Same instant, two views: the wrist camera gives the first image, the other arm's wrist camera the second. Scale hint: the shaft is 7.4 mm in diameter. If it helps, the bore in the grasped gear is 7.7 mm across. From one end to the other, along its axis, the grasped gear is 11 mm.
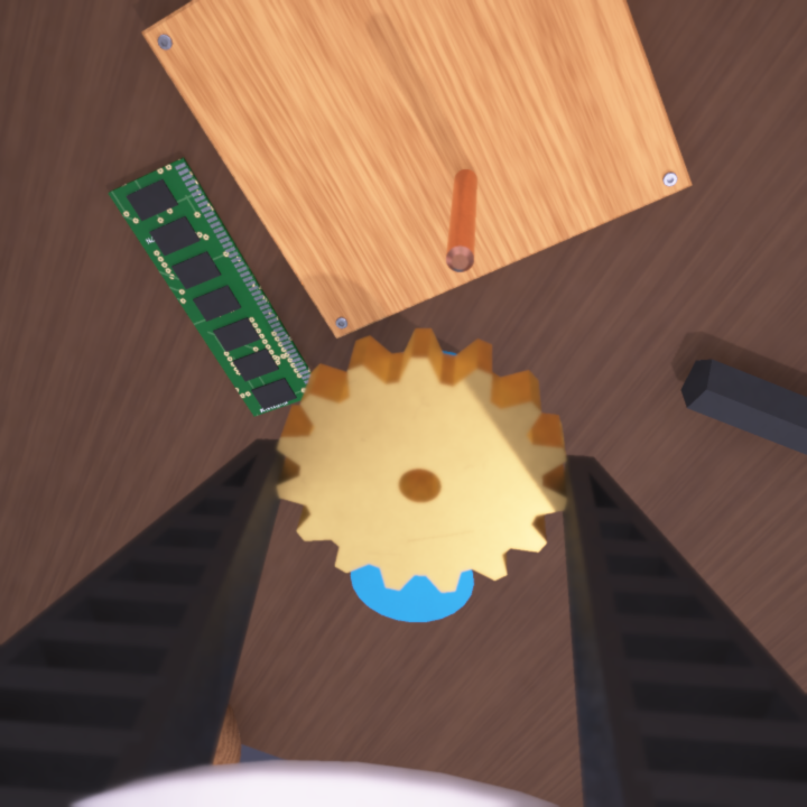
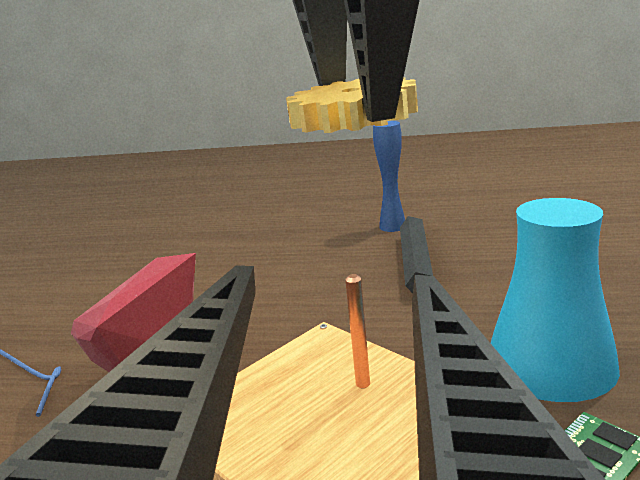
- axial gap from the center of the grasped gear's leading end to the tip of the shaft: 74 mm

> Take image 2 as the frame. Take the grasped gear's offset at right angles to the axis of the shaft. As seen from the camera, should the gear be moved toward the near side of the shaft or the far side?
far
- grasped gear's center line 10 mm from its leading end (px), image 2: (350, 91)
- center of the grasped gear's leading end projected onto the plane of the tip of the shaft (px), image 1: (442, 279)
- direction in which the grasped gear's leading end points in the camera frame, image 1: [0.08, -0.53, 0.84]
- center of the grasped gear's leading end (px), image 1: (423, 451)
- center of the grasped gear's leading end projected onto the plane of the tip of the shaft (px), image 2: (366, 277)
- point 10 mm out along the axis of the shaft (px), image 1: (458, 279)

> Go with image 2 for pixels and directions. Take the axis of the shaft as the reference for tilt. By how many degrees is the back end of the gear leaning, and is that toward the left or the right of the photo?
2°, toward the left.
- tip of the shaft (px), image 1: (459, 261)
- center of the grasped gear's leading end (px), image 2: (353, 115)
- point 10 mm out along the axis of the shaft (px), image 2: (351, 256)
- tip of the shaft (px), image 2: (353, 276)
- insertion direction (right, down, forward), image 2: [0.10, 0.92, 0.38]
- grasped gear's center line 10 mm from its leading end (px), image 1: (420, 484)
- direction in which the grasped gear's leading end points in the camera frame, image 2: [0.14, 0.91, 0.39]
